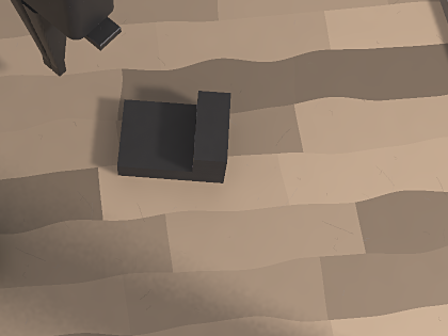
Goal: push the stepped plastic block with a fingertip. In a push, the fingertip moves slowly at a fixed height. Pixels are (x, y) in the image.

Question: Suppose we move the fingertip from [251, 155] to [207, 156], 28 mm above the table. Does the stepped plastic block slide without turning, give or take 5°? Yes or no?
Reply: No
